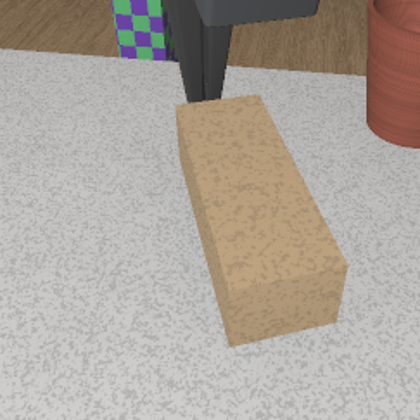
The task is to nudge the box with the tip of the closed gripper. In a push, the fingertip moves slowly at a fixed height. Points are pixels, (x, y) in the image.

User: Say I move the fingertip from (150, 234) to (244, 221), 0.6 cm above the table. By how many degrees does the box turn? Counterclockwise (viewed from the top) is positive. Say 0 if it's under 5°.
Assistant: 0
